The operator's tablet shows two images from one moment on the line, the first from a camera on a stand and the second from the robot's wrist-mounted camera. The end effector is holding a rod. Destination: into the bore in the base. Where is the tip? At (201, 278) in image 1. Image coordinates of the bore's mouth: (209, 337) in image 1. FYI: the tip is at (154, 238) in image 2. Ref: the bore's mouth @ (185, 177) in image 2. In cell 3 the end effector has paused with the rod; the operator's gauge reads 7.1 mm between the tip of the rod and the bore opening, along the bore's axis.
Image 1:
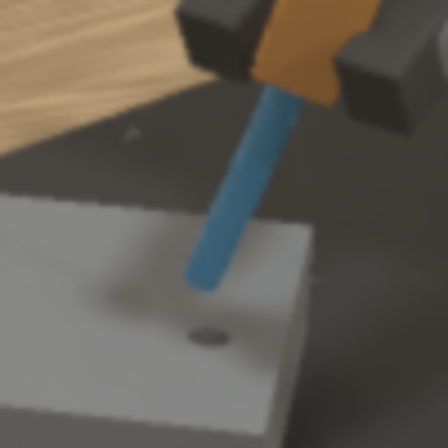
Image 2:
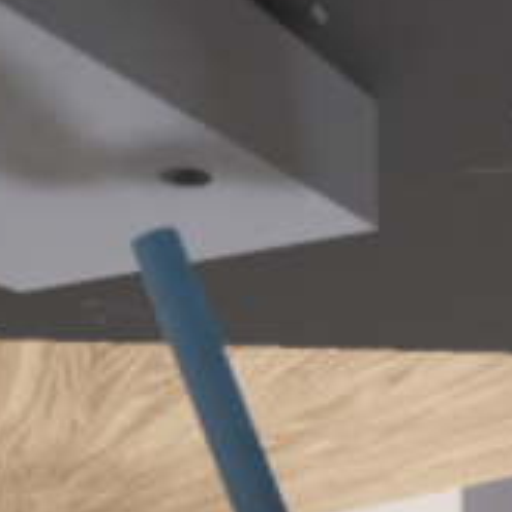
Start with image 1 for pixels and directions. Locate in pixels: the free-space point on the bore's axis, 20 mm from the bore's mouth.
(216, 199)
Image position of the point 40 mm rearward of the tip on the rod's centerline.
(306, 48)
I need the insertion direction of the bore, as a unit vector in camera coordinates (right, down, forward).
[0.04, 0.92, 0.38]
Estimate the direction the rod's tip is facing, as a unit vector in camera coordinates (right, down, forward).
[-0.20, 0.76, 0.62]
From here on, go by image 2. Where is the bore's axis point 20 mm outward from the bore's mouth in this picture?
(181, 365)
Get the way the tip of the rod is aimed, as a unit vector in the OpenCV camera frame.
[-0.38, -0.91, 0.14]
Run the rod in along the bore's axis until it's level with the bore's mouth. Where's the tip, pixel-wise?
(156, 172)
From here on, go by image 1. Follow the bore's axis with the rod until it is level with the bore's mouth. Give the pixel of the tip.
(199, 327)
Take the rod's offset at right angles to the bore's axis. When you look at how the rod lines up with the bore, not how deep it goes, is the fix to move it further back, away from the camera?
No
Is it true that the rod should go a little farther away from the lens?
No
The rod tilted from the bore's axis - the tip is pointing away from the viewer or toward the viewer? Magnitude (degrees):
Away, 13.4°
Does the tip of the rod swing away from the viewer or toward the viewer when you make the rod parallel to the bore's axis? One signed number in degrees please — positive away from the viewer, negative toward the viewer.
-13.4
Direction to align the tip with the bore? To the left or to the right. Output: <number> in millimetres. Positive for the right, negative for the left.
+1
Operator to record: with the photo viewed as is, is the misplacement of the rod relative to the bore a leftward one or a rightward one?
Leftward
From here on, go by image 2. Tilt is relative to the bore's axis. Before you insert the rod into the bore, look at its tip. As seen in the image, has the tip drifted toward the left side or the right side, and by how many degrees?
The left side, 21.1 degrees
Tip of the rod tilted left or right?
Left
